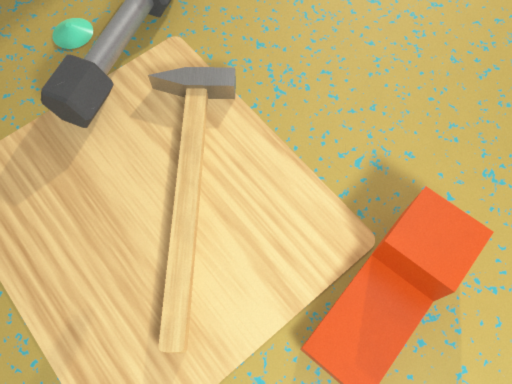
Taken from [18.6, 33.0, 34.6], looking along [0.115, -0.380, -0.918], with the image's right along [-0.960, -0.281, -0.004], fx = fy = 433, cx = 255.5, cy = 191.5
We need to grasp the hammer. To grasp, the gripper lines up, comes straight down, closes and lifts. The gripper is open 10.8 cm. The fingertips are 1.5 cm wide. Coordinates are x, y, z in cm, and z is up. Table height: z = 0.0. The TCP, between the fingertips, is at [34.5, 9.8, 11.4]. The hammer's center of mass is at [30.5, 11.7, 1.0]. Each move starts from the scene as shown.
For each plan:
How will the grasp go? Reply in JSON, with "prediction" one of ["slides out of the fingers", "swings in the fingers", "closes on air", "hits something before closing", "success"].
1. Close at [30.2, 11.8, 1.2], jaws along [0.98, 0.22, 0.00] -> {"prediction": "success"}
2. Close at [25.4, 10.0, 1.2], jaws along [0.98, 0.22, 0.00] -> {"prediction": "hits something before closing"}
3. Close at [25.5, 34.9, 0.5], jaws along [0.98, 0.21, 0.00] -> {"prediction": "closes on air"}
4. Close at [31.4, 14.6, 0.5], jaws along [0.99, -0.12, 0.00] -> {"prediction": "success"}
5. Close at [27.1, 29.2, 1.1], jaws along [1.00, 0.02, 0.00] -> {"prediction": "swings in the fingers"}
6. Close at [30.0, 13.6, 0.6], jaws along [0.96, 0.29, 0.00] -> {"prediction": "success"}
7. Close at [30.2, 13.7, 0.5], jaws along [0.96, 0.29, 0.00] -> {"prediction": "success"}
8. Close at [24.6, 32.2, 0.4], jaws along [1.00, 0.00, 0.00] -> {"prediction": "swings in the fingers"}
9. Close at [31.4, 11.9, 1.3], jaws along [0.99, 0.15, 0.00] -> {"prediction": "success"}
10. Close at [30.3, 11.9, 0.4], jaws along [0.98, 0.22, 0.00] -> {"prediction": "success"}
